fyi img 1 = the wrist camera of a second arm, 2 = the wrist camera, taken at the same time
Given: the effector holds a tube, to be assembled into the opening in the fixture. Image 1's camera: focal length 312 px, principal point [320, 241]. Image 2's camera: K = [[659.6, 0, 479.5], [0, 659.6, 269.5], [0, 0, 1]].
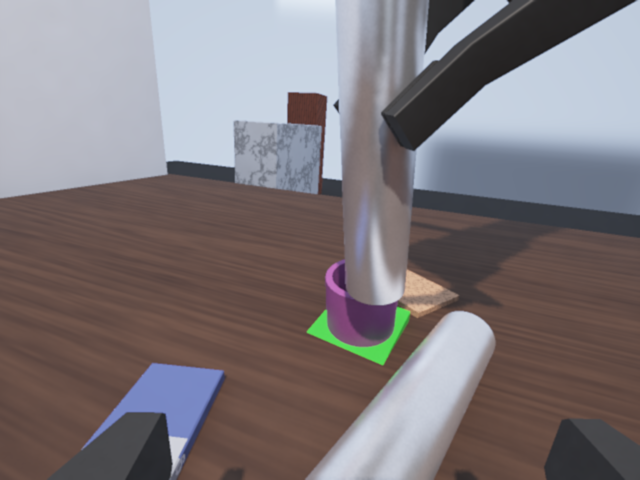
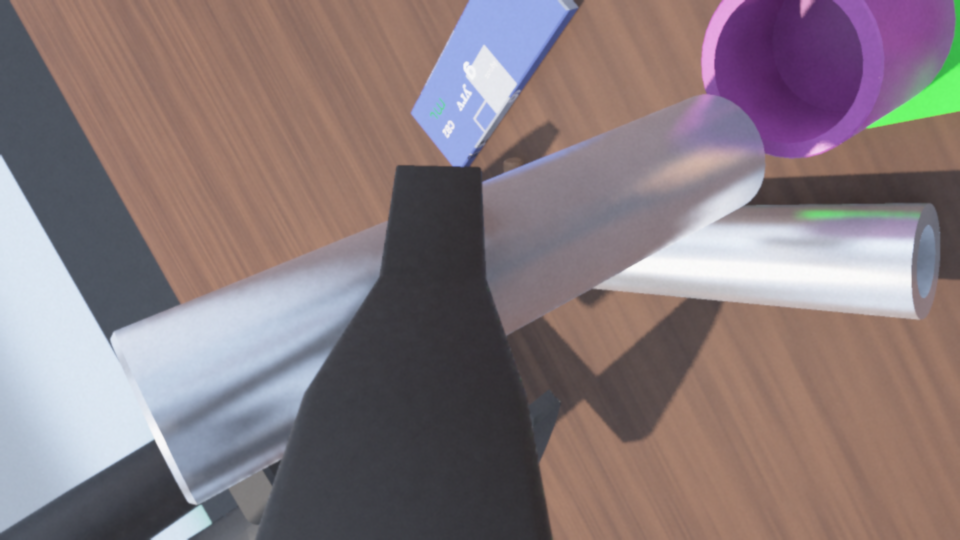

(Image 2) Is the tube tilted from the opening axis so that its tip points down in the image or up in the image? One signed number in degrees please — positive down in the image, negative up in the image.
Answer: +2

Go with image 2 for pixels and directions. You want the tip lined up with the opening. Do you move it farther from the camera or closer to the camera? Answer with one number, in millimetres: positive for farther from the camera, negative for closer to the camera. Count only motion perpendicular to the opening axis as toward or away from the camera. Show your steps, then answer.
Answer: Image 2: tip at [711, 154], opening at [781, 68]
Image 1: tip at [375, 285], opening at [362, 276]
Let g be the gap along the axis, d the offset away from image 2's camera, and s the offset downward in image 2
s ≈ 9.9 mm
In image 2 it looks 20.0 mm out along the axis: 0.53 g + 0.85 d - 0.05 s = 20.0
In image 1 it looks -3.9 mm out along the axis: 0.82 g - 0.56 d - 0.11 s = -3.9
Solving: g = 9.1 mm, d = 18.4 mm
Answer: -18.4

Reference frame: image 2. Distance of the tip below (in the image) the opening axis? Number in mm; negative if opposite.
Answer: +9.9

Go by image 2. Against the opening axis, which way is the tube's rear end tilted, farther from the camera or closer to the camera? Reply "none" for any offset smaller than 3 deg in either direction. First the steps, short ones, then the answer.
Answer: Tip at [711, 154]
50 mm back along its center line: [547, 232]
If it were straight, that would be at [556, 237]
The difference has a component of 6.0 px farther from the camera
At about 3.05 px/mm, that's 6.0 / 3.05 = 2.0 mm
Its rear end leans asin(2.0 / 50) = 2° that way, so its tip points closer to the camera
Answer: none
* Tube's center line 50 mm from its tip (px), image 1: [377, 184]
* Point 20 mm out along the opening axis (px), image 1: [363, 244]
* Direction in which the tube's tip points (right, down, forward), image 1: [0.07, 0.86, 0.50]
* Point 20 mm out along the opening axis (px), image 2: [726, 94]
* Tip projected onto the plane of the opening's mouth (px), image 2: [734, 142]
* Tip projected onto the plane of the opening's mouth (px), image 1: [374, 300]
